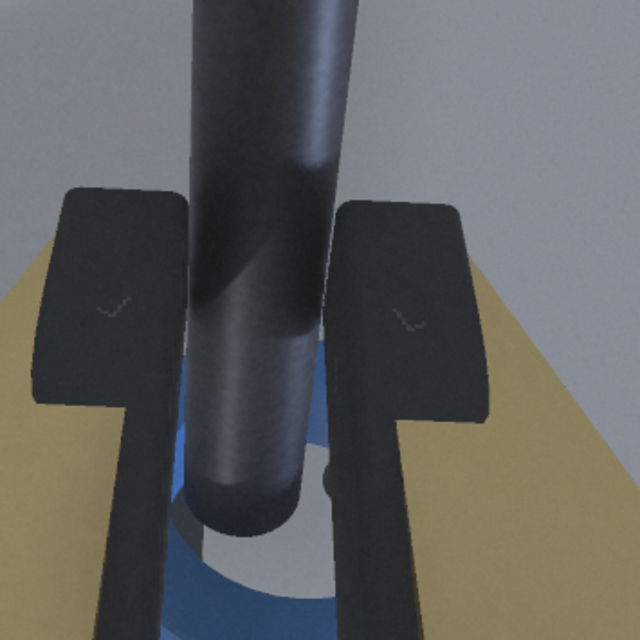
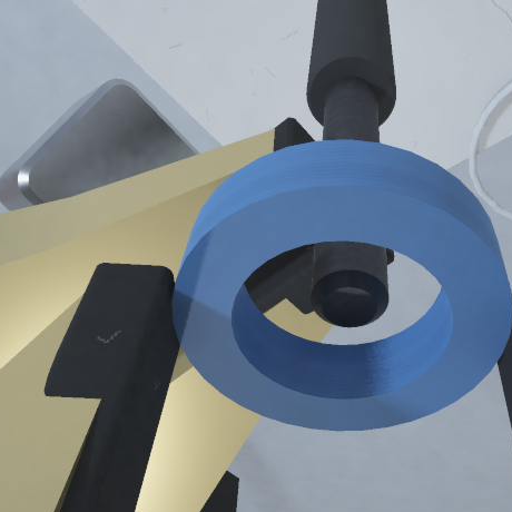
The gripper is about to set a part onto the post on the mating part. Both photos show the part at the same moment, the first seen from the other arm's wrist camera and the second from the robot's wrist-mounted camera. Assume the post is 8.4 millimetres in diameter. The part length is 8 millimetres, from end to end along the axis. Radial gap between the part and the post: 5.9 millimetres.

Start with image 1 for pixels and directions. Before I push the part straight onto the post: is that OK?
Yes. It's lined up and straight, so guide it straight on.
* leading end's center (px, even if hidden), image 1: (298, 478)
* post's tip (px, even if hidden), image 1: (241, 499)
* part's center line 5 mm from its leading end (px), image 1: (293, 520)
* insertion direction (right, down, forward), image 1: [0.05, -0.80, -0.60]
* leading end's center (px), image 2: (343, 275)
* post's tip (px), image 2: (349, 307)
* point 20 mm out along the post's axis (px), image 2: (348, 474)
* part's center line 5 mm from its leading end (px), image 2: (342, 309)
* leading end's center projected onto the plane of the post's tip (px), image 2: (343, 272)
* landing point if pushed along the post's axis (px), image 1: (298, 475)
